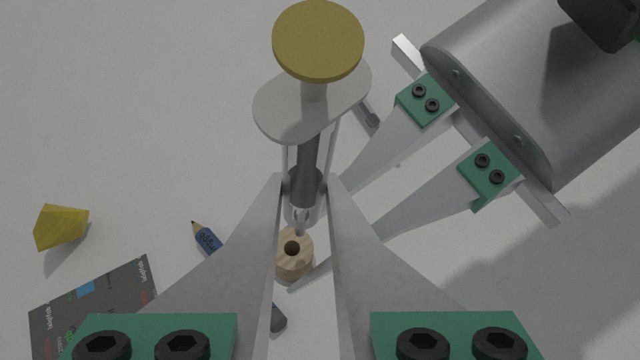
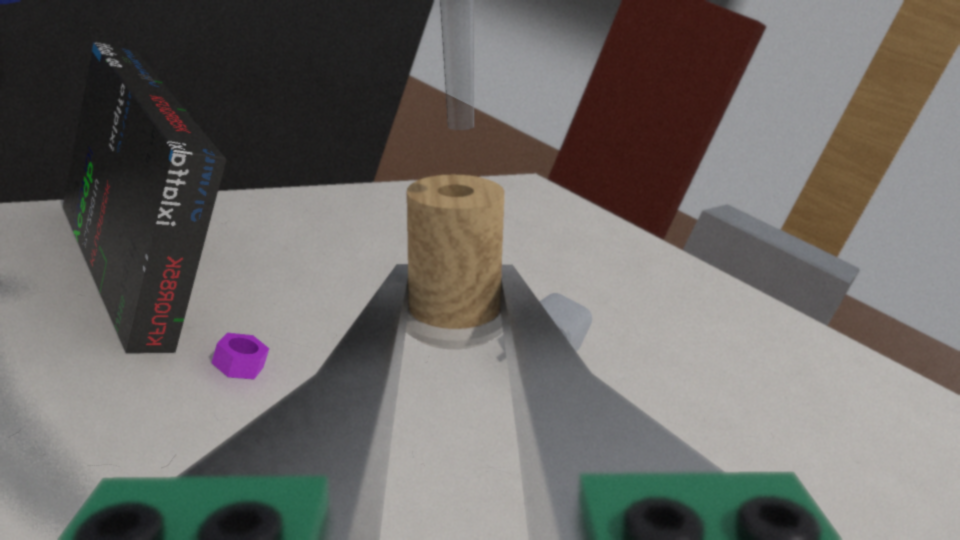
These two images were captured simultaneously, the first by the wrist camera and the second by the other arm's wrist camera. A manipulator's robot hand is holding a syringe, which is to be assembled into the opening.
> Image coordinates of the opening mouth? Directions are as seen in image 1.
[292, 248]

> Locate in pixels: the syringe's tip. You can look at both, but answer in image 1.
[299, 231]

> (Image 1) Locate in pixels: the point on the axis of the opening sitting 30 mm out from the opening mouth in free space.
[291, 221]

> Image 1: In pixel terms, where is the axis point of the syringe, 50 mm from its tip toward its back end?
[305, 178]

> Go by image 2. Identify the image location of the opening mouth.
[455, 190]

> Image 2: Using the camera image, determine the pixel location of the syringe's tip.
[460, 126]

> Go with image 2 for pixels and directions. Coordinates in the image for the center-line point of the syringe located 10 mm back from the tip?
[458, 56]

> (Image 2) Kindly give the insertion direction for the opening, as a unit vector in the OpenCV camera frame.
[-0.03, 0.90, 0.44]

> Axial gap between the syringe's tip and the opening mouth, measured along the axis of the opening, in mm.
11.2 mm

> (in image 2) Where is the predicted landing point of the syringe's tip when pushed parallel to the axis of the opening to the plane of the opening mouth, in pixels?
[459, 199]

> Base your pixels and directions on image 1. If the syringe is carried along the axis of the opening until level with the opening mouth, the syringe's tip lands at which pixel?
[299, 240]

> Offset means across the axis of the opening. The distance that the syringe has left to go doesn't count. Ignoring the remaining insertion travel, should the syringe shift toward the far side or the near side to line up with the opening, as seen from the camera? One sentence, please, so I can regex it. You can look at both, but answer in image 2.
It should shift toward the far side.

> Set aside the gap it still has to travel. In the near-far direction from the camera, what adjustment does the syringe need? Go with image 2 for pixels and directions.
Move it farther from the camera.

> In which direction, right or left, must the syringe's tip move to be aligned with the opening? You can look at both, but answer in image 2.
left

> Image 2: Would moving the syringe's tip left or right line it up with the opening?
left

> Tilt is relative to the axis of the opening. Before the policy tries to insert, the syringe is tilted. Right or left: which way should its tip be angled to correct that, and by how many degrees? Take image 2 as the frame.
Left, 3 degrees

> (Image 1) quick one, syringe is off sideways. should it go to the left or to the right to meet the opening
to the left

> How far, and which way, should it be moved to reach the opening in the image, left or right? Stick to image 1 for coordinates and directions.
2.6 mm left
